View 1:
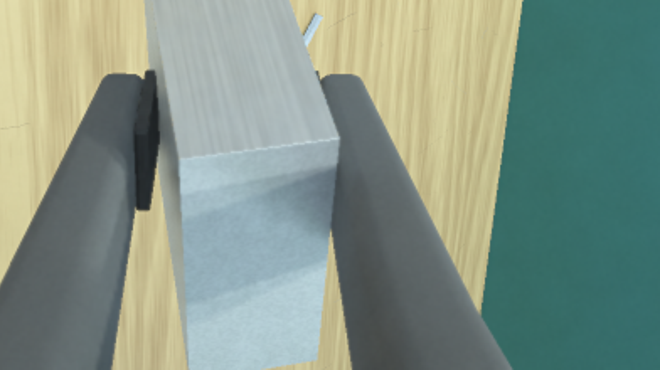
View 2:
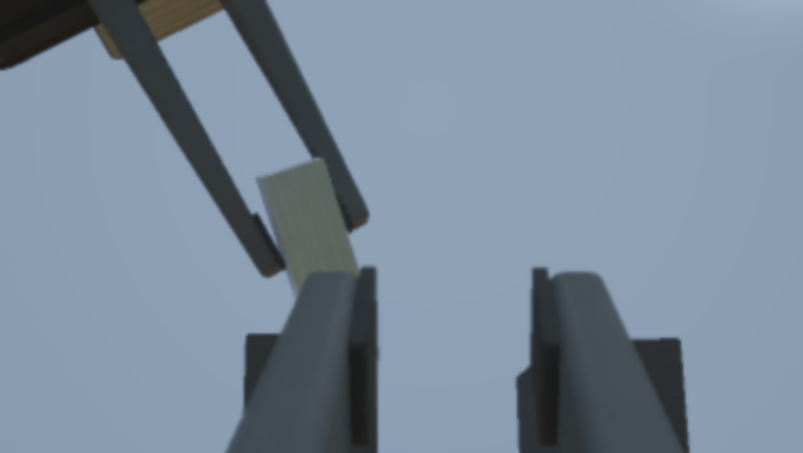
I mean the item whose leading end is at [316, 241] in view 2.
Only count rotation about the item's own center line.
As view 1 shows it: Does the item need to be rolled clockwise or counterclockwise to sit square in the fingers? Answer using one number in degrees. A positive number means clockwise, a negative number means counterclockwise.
10
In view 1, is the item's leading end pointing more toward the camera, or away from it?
away
